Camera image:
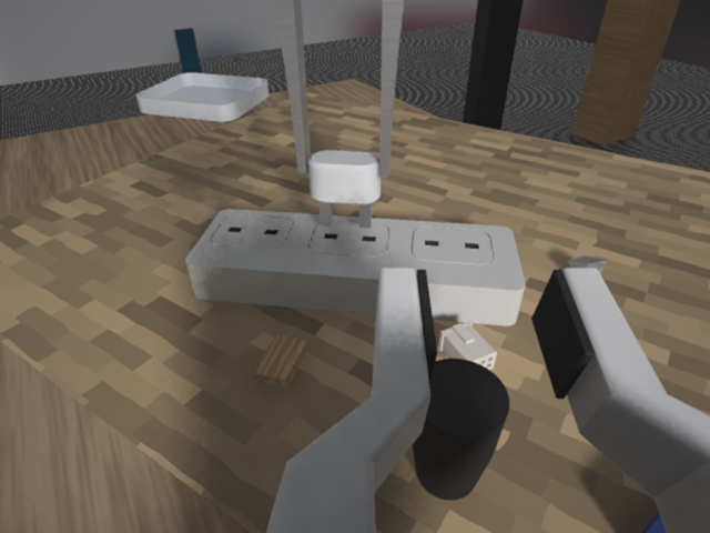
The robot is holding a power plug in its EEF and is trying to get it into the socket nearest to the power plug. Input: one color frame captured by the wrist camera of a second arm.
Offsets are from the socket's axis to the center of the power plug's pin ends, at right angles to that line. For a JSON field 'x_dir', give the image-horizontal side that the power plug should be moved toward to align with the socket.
right
